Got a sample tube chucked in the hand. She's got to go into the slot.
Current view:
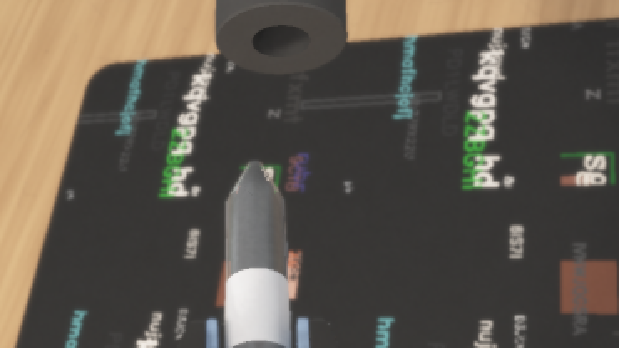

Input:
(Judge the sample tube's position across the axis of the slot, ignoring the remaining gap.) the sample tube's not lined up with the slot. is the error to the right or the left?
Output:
to the left
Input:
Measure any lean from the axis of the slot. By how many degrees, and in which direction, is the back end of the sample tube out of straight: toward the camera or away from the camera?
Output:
17°, toward the camera
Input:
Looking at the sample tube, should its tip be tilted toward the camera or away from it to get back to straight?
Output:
toward
